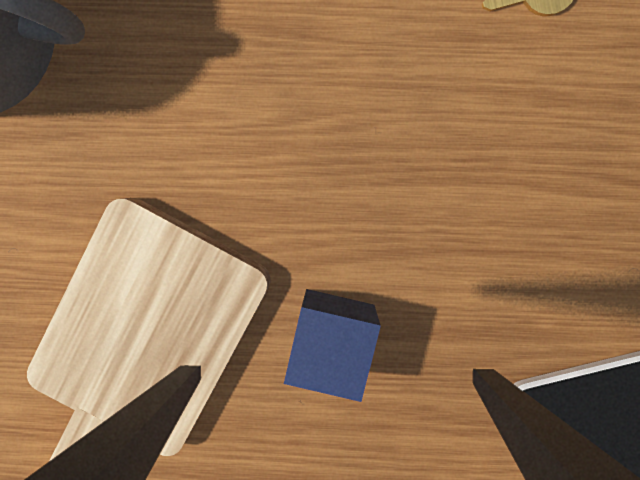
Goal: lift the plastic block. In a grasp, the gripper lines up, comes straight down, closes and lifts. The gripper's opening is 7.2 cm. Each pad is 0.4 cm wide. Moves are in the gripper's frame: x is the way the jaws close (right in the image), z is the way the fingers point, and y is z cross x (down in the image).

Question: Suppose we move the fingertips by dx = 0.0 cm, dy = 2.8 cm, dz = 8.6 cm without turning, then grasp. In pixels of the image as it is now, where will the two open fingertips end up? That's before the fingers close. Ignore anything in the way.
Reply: [252, 362] and [418, 364]

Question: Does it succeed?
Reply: No.
